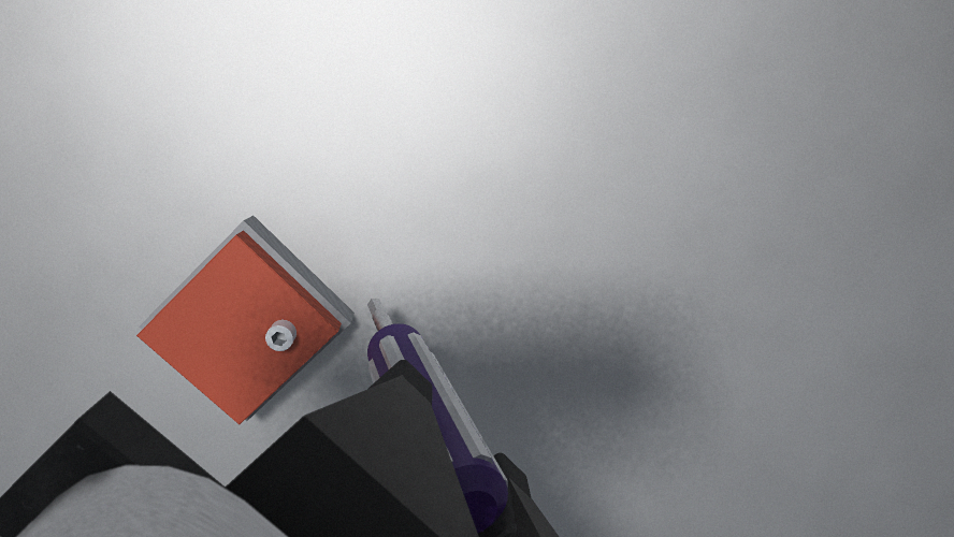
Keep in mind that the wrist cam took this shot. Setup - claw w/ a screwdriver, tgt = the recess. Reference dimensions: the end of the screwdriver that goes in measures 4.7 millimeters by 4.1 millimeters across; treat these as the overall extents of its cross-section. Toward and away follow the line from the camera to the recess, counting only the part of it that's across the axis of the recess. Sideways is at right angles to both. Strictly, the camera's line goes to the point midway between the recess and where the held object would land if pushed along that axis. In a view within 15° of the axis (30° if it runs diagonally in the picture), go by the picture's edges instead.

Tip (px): (374, 304)
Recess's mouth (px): (278, 338)
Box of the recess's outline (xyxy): [271, 331, 286, 345]
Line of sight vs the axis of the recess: 22°
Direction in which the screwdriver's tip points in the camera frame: [-0.26, -0.34, 0.90]
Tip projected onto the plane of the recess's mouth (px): (375, 302)
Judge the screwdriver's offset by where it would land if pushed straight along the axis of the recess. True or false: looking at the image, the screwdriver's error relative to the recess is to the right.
True
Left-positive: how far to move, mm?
21.9 mm
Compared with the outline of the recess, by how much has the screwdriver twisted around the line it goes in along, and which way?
Anticlockwise, 11°.
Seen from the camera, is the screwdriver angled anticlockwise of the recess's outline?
Yes
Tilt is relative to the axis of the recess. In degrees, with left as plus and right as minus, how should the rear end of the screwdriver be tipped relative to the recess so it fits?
+14°
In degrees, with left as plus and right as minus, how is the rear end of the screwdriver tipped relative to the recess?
-14°
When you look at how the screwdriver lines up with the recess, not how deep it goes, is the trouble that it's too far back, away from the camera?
No
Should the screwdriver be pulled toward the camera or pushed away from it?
pushed
